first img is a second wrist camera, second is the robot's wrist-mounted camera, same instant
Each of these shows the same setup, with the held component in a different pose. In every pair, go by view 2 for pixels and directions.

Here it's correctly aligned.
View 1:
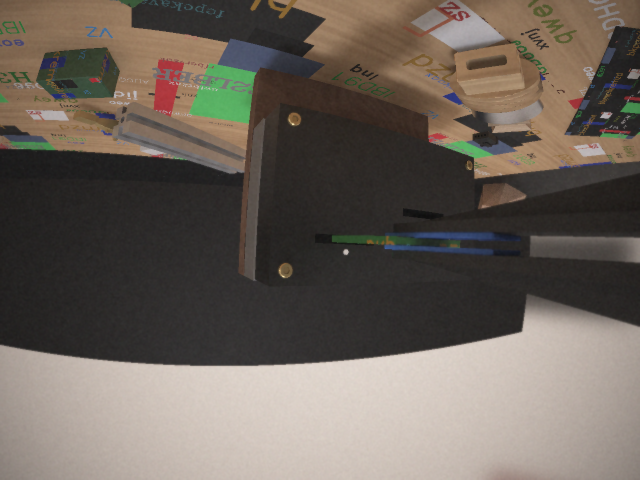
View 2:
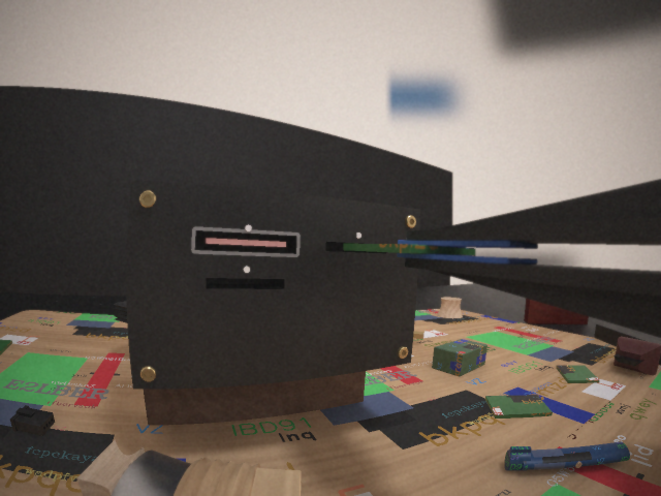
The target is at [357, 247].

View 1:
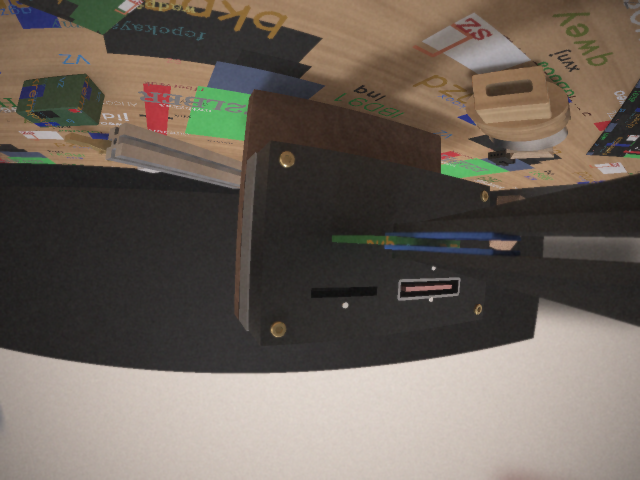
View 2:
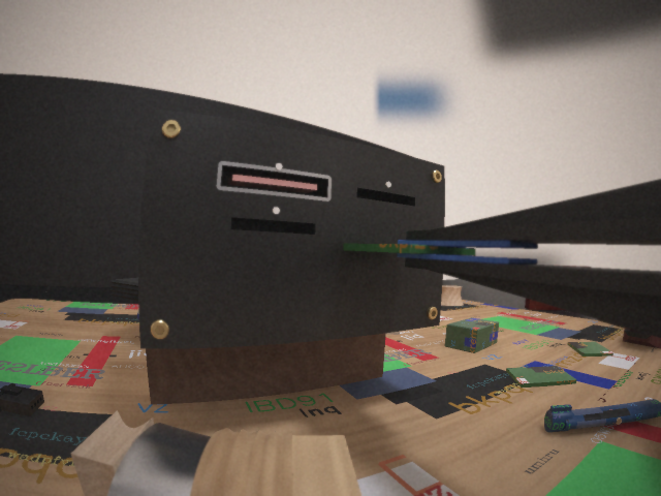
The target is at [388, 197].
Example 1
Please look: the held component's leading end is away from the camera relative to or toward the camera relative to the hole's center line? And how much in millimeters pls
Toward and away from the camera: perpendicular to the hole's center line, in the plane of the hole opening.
7.7 mm toward
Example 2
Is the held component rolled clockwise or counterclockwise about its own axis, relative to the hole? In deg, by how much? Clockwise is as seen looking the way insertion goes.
0°
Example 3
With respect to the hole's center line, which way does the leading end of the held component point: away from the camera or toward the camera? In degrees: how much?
2° away
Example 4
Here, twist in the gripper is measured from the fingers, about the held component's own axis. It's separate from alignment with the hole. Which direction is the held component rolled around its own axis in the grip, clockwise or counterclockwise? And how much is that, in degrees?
0°
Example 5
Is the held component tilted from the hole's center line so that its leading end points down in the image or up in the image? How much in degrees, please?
0°
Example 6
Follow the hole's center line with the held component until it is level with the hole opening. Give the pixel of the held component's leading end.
[374, 248]
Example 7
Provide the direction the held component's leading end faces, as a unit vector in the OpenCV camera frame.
[-0.44, -0.02, 0.90]

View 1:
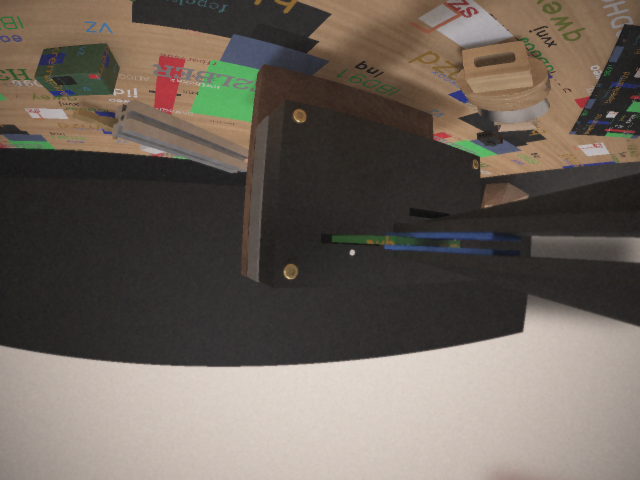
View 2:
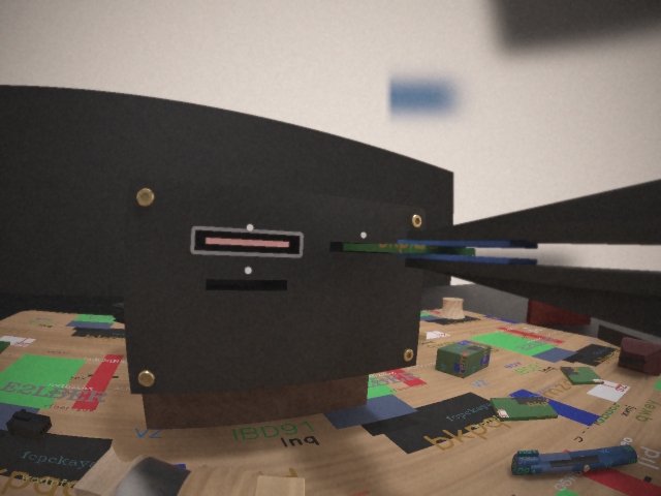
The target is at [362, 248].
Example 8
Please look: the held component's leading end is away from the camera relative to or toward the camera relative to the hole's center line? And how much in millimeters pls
0.4 mm away
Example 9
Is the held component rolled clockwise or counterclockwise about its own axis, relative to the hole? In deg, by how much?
0°
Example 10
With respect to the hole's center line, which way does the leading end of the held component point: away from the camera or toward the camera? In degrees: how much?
0°
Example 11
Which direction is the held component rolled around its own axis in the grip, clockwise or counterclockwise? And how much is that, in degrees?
0°
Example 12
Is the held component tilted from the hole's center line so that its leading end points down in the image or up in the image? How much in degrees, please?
0°
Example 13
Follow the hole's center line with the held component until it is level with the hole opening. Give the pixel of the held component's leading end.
[363, 248]
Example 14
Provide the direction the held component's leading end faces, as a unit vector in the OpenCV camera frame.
[-0.44, -0.02, 0.90]

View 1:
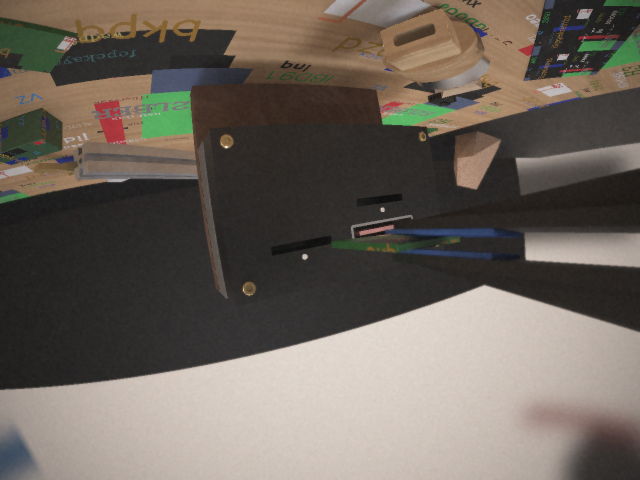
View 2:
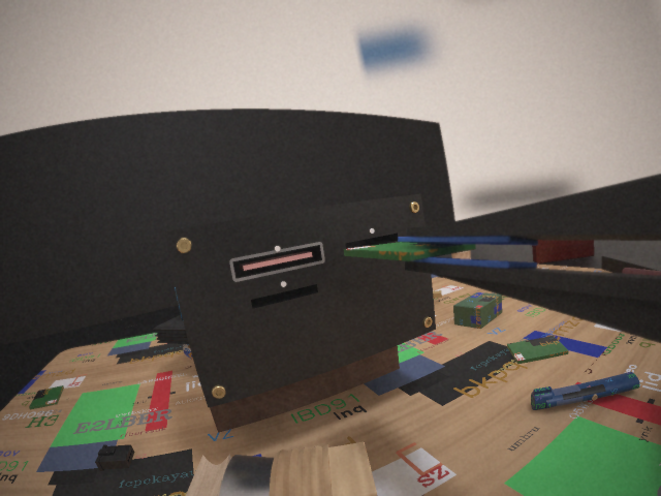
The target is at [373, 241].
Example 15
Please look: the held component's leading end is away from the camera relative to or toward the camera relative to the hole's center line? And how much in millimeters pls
12.5 mm toward
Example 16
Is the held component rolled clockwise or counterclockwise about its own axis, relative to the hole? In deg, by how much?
4° clockwise
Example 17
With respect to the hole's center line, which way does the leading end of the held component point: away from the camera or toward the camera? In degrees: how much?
0°
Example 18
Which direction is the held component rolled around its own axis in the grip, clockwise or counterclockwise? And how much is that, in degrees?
9° counterclockwise
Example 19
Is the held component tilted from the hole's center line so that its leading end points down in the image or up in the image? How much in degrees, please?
0°
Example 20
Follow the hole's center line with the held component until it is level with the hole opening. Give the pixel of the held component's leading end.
[345, 247]
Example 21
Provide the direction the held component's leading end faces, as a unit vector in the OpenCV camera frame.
[-0.44, -0.02, 0.90]
